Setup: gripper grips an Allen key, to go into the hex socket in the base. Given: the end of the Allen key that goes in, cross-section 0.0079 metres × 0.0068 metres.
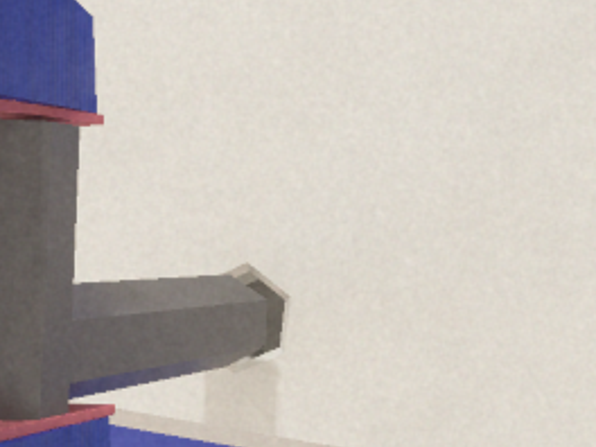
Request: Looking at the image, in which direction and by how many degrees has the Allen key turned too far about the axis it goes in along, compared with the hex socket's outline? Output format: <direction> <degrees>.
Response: counterclockwise 4.3
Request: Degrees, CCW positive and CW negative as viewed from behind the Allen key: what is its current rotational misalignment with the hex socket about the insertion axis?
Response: 4.3°
